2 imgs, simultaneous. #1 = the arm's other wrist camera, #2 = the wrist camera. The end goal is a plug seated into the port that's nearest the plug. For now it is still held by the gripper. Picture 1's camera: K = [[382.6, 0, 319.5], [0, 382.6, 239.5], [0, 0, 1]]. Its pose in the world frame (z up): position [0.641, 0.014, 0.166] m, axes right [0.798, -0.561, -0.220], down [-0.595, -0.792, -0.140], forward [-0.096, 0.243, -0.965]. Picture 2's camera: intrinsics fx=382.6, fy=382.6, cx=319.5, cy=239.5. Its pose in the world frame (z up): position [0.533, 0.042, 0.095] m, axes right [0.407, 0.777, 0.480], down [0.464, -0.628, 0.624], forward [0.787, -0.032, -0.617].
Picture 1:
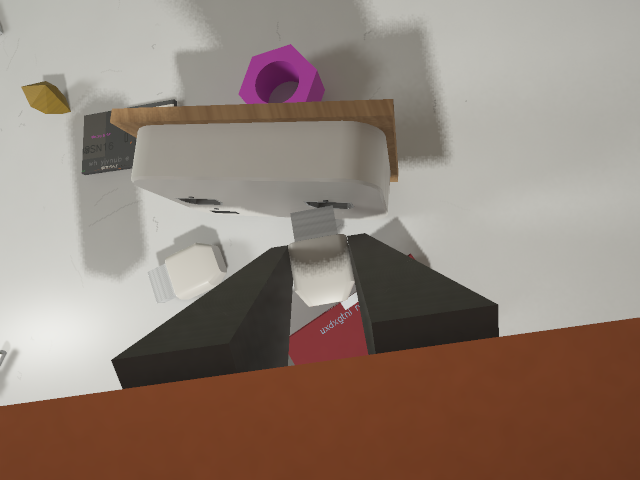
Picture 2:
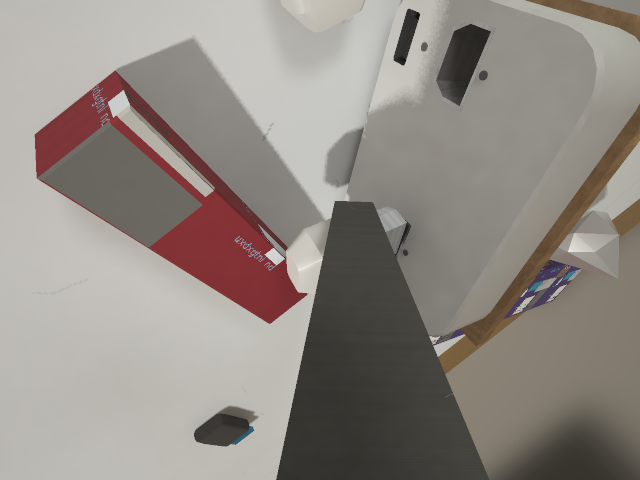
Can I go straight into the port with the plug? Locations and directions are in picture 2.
No. Tilt the plug's back end 10° toward the top of the picture and 11° to the near side, pivoting on its tip. Turn it 8° counterclockwise, as seen from its back end. Move the plug 2.5 mm toward the bottom of the picture and 5.7 mm to the far side. Then push it straight in.
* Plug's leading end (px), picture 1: (312, 212)
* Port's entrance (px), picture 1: (330, 205)
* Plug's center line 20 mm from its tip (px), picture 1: (321, 265)
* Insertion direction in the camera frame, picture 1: [0.08, -0.99, 0.12]
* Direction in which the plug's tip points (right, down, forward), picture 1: [-0.17, -0.97, 0.18]
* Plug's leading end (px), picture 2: (393, 227)
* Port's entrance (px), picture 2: (391, 236)
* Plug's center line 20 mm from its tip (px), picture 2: (335, 253)
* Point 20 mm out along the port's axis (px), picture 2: (338, 249)
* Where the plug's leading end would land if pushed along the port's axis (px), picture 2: (400, 226)
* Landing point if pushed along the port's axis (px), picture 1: (313, 203)
